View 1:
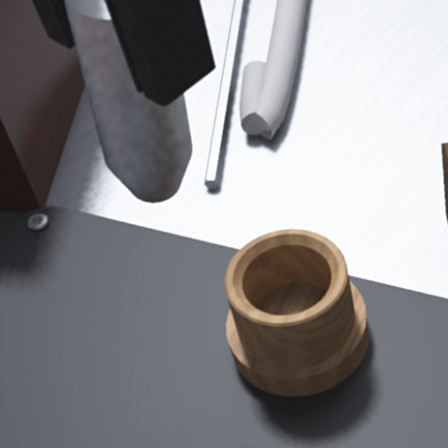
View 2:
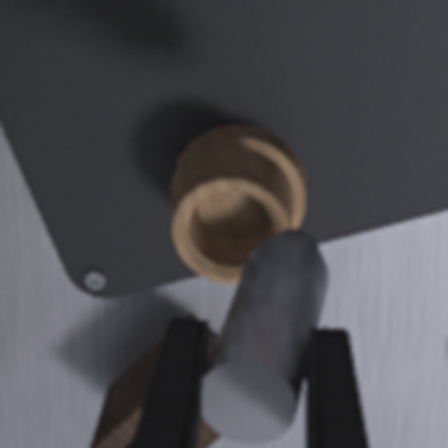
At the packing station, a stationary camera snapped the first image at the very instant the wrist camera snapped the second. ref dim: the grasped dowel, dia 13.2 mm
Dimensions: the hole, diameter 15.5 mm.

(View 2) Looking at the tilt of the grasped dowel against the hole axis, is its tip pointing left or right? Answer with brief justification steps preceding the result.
Tip at (294, 249)
30 mm back along its center line: (262, 355)
If it were straight, that would be at (283, 353)
The difference has a component of 21.3 px left
At about 7.25 px/mm, that's 21.3 / 7.25 = 2.9 mm
Its tail end leans asin(2.9 / 30) = 6° that way, so its tip points right
So: right

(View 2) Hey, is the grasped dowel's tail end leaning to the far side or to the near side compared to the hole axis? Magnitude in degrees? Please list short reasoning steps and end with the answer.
Tip at (294, 249)
30 mm back along its center line: (262, 355)
If it were straight, that would be at (283, 353)
The difference has a component of 6.2 px to the far side
At about 6.14 px/mm, that's 6.2 / 6.14 = 1.0 mm
Its tail end leans asin(1.0 / 30) = 2° that way, so its tip points to the near side
So: 2 degrees to the far side

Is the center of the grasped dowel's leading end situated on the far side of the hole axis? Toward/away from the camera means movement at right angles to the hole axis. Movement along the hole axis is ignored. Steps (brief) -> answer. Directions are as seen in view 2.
View 2: tip at (294, 249), hole at (230, 233)
View 1: tip at (155, 183), hole at (285, 274)
Let g be the gap along the axis, d the offset away from view 2's camera, and s the offset to the right in view 2
s ≈ 10.9 mm
In view 2 it looks 0.7 mm out along the axis: 0.47 g + 0.88 d - 0.04 s = 0.7
In view 1 it looks -16.4 mm across the axis (right is positive): 0.86 d - 0.52 s = -16.4
Solving: g = 25.8 mm, d = -12.5 mm
So: no
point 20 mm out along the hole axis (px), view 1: (268, 198)
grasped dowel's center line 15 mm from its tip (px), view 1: (142, 119)
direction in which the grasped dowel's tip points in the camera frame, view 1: [-0.09, 0.58, 0.81]
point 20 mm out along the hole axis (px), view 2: (219, 289)
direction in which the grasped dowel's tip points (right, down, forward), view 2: [0.18, -0.44, 0.88]
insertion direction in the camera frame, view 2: [0.08, -0.42, 0.90]
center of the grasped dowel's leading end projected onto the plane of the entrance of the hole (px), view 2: (302, 179)
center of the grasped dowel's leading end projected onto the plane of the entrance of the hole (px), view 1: (188, 283)

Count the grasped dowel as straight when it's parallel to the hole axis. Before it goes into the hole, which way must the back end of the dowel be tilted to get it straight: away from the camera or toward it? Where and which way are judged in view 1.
The back end must be tilted 4° away from the camera.

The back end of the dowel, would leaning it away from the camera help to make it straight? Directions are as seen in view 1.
Yes
